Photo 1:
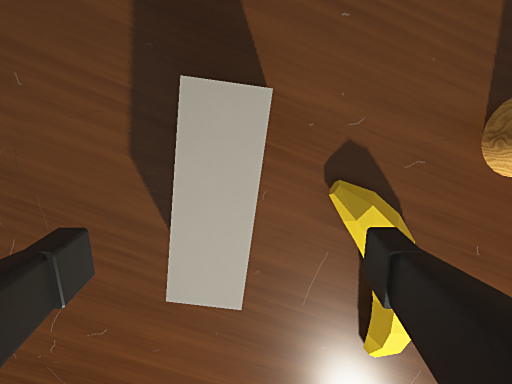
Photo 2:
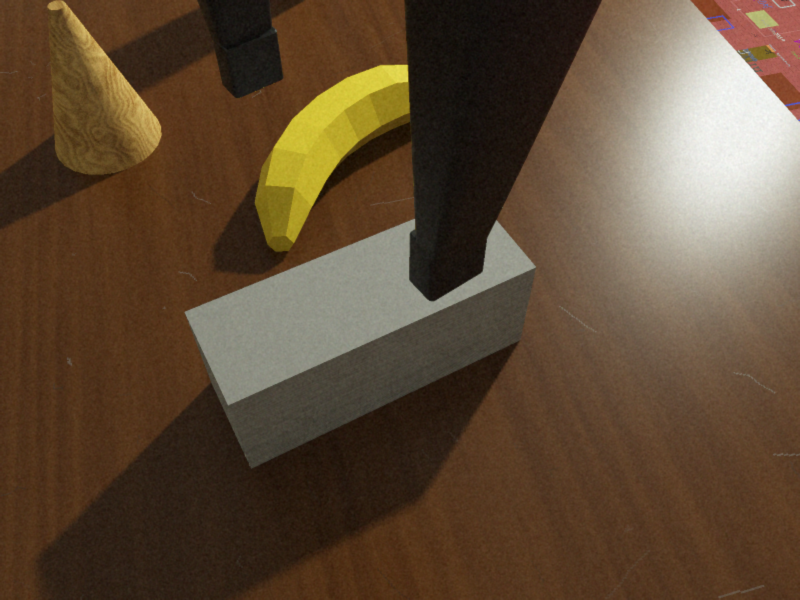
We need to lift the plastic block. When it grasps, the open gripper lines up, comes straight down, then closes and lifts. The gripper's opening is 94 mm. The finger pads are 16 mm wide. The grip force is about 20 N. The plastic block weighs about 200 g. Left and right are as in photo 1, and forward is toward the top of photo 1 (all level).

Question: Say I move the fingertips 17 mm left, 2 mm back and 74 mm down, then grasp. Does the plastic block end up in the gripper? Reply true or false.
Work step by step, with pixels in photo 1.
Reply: Open fingertips: (128, 196) and (291, 196)
Their height above the table: 21 mm
Way in: clear.
The fingers overlap it by 25 mm from their tips.
Width at the pads: 43 mm
Once gripped, the pads press on it about 5° from head-on.
Weight: about 200 g
Center of mass: (219, 192), 3 mm horizontally from the middle of where it's gripped
The pads can hold that.
Answer: true

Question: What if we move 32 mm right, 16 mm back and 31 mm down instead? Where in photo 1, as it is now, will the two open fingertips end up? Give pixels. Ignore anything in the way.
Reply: (202, 252) and (409, 251)

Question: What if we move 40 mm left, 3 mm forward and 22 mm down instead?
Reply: (19, 220) and (249, 219)

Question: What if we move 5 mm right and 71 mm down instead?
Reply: (165, 194) and (331, 194)

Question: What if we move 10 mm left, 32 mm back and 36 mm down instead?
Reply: (118, 277) and (312, 277)

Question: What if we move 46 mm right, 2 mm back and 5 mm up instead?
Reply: (224, 264) and (508, 264)

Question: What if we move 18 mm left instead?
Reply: (39, 252) and (311, 251)
